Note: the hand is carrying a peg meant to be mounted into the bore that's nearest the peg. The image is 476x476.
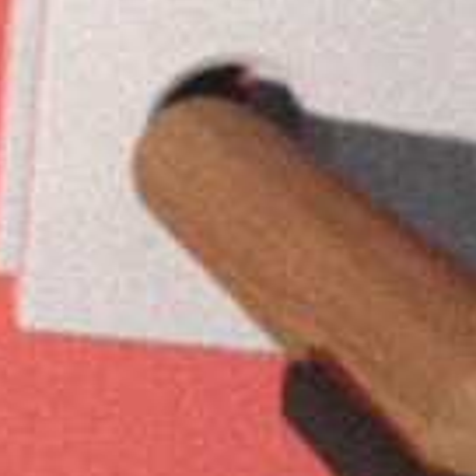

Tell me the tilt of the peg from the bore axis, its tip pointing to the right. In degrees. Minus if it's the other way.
-2

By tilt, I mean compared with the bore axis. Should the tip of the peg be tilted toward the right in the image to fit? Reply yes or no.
yes

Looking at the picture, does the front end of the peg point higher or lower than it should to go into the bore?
lower

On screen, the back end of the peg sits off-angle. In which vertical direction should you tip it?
Down

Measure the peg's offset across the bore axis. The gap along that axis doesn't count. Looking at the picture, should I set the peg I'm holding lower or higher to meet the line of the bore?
higher

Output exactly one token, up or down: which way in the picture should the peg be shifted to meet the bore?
up
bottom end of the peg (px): (206, 167)
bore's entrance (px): (238, 139)
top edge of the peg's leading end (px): (210, 97)
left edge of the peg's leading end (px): (131, 164)

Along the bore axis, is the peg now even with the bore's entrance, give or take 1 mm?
yes
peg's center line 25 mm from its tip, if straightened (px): (294, 263)
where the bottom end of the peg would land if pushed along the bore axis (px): (204, 165)
